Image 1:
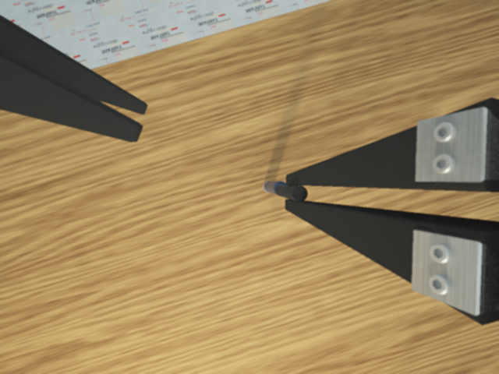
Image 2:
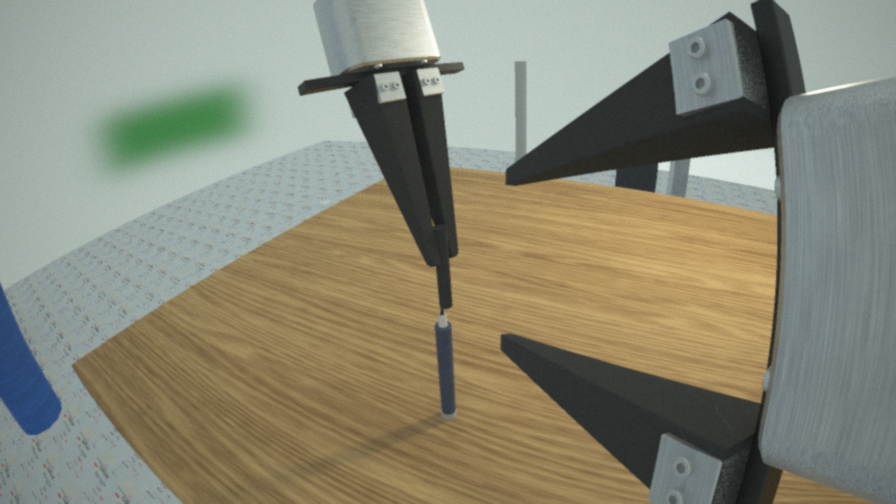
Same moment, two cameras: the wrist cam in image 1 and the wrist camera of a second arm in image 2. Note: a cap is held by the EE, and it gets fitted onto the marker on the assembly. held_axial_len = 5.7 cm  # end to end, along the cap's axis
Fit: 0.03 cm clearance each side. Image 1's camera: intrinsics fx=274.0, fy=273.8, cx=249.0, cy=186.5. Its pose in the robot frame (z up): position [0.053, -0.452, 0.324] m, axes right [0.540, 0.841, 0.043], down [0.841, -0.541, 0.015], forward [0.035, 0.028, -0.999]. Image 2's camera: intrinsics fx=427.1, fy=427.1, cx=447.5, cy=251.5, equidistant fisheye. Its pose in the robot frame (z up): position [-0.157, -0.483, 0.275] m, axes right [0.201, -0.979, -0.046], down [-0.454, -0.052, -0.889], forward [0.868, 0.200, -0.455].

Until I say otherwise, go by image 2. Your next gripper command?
Shift the cap 3 mm to the left and 1 mm away from the viewer. Then push it straight on.
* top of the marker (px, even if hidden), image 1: [283, 188]
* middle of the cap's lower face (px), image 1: [280, 190]
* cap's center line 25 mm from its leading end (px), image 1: [287, 191]
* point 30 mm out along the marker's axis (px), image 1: [291, 189]
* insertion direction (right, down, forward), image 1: [-0.04, -0.01, 1.00]
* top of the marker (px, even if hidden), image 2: [441, 307]
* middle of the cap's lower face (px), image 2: [446, 305]
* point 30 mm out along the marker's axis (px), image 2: [439, 268]
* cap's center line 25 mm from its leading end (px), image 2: [443, 273]
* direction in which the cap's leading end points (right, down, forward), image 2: [0.07, 0.90, 0.43]
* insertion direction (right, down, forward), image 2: [0.05, 0.89, 0.46]
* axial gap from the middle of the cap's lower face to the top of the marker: 2 mm
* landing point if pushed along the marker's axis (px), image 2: [446, 307]
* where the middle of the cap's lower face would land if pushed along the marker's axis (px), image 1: [280, 190]
